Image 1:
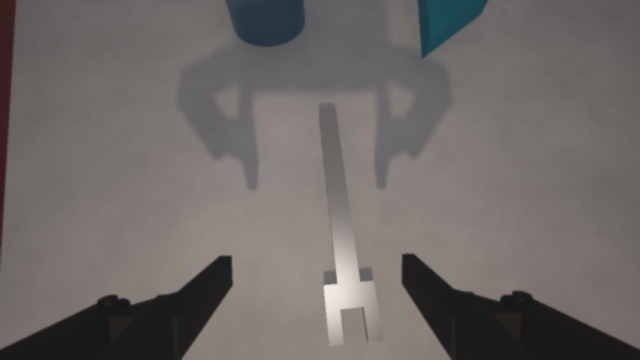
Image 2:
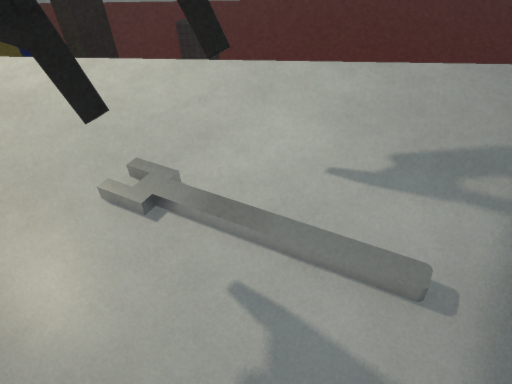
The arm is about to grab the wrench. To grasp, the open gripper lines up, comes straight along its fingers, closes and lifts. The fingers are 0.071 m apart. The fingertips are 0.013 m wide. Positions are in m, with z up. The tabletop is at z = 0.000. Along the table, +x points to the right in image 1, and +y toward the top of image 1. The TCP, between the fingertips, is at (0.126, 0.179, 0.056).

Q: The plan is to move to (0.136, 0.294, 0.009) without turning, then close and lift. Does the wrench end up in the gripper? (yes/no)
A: yes

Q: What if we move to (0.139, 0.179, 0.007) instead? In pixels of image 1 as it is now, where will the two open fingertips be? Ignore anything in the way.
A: (279, 282) and (402, 281)

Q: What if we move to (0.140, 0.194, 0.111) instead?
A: (231, 184) and (497, 181)

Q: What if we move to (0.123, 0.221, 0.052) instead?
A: (240, 183) and (383, 182)

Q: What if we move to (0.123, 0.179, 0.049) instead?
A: (230, 273) and (390, 271)

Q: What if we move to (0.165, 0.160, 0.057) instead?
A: (324, 321) and (509, 319)

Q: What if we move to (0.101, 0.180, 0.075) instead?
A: (146, 260) and (343, 258)

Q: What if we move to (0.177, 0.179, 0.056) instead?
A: (353, 270) and (523, 268)

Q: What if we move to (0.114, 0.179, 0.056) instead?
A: (202, 270) and (372, 269)
